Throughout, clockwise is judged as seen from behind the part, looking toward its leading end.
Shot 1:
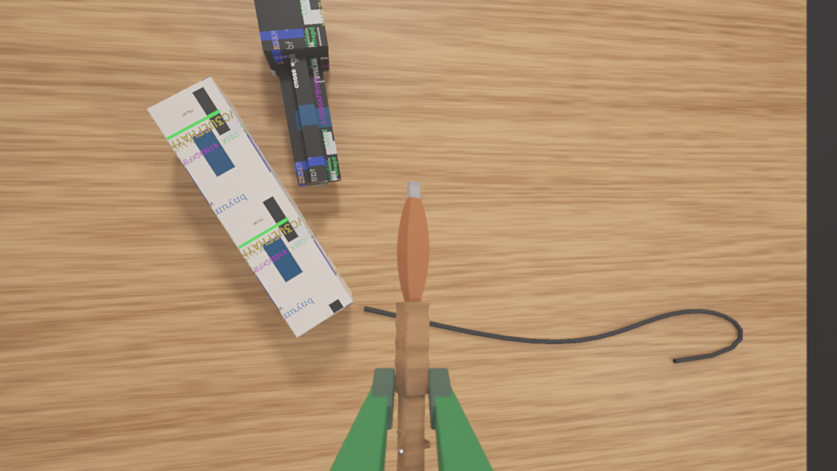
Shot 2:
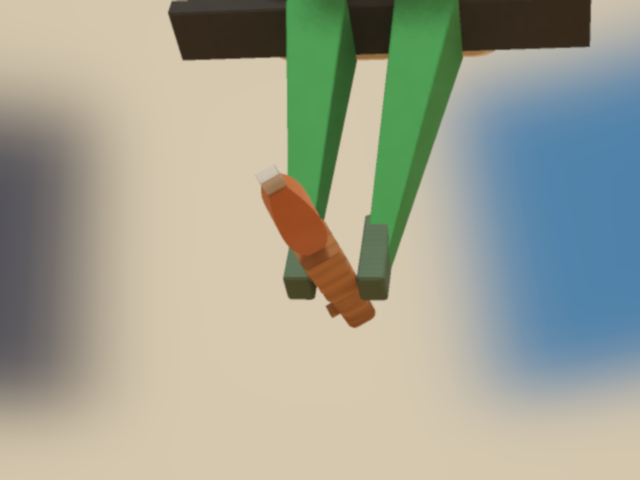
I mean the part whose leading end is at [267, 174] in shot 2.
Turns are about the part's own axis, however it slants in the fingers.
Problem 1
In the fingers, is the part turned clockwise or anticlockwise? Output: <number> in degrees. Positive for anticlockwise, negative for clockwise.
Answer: -31
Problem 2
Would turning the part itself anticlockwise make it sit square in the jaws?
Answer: yes
